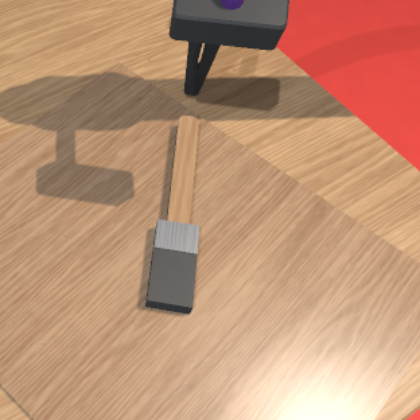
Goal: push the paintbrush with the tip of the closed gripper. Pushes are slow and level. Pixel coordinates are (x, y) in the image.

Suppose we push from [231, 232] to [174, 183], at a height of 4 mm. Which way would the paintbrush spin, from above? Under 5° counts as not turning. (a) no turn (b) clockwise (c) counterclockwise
c
